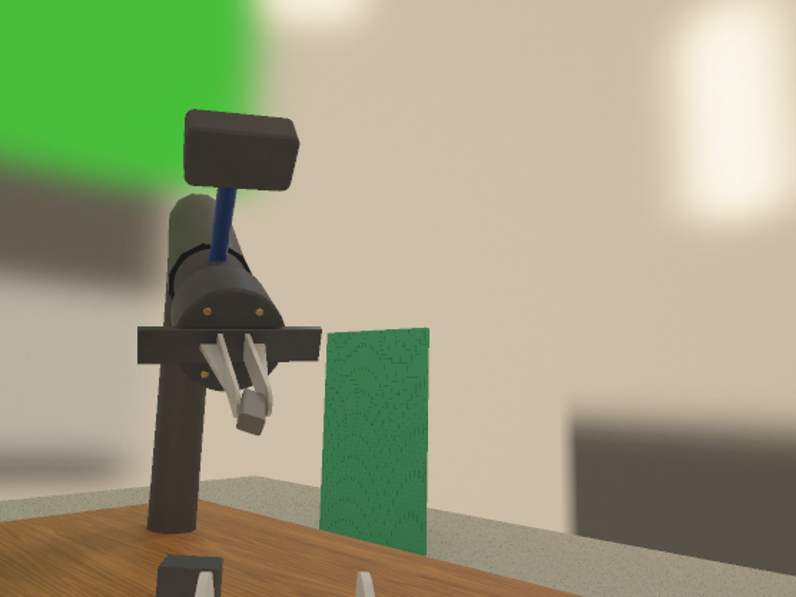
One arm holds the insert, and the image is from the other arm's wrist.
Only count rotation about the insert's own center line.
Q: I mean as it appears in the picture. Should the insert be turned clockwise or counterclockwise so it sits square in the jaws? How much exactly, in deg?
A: 17° counterclockwise
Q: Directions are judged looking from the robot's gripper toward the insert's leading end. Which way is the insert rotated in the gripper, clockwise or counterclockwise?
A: counterclockwise
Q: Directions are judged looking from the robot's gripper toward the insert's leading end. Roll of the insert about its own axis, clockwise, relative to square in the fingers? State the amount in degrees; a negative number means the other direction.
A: -17
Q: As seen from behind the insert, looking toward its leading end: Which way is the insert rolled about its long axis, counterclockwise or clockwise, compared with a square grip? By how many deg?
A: 17° counterclockwise
